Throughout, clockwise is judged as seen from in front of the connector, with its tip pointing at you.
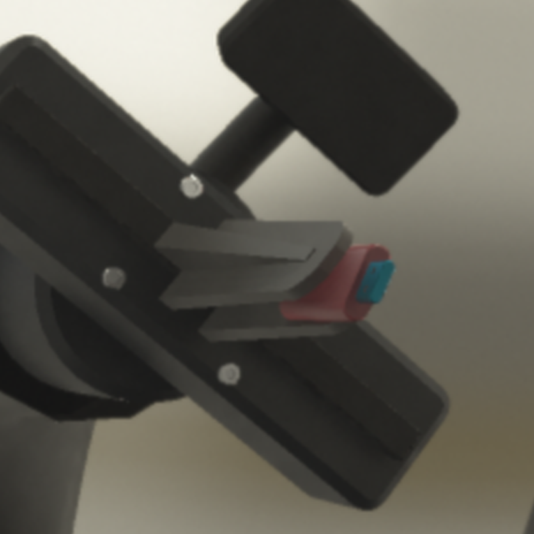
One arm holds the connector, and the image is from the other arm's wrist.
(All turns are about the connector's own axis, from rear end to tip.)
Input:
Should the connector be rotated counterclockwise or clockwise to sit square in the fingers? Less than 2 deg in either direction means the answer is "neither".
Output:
clockwise

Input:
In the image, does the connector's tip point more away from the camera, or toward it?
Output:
toward

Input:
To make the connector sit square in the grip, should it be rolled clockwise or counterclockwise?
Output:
clockwise
